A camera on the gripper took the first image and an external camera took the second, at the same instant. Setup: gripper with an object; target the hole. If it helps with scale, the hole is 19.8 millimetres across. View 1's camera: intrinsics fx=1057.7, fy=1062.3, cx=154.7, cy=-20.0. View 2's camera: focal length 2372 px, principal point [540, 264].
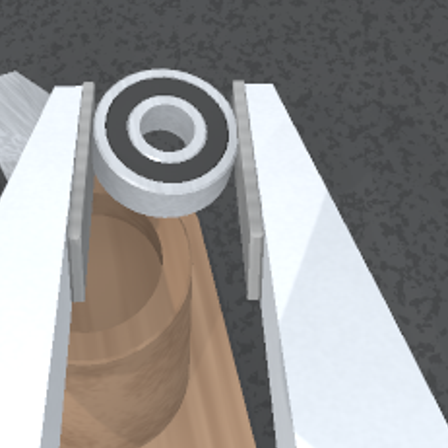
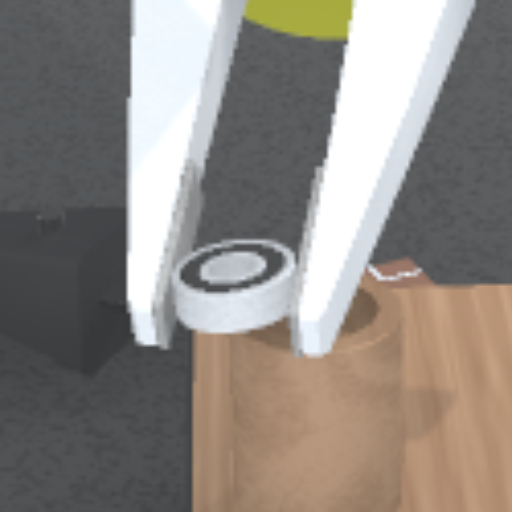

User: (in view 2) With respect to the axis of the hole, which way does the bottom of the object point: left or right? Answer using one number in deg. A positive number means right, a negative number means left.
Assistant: +7

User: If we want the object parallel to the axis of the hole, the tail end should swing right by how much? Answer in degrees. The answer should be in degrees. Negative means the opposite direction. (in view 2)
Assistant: +7

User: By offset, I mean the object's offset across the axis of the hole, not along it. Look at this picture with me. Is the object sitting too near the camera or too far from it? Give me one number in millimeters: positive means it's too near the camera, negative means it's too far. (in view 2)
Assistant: +9.8 mm

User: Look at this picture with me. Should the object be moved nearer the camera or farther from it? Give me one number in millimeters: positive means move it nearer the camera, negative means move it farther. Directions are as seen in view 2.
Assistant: -9.8 mm
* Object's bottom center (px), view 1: [161, 153]
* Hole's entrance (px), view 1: [87, 259]
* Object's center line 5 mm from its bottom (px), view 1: [166, 132]
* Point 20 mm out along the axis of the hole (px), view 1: [77, 180]
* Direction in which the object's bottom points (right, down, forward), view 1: [-0.11, 0.65, 0.75]
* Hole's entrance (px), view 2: [315, 308]
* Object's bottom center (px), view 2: [238, 302]
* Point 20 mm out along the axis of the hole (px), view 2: [314, 196]
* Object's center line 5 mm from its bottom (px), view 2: [233, 273]
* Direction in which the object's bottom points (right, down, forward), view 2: [0.10, 0.88, 0.46]
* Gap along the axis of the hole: 7.0 mm
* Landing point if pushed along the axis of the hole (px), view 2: [240, 341]
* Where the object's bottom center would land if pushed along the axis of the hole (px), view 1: [162, 180]

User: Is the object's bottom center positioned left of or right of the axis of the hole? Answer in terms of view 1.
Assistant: Right
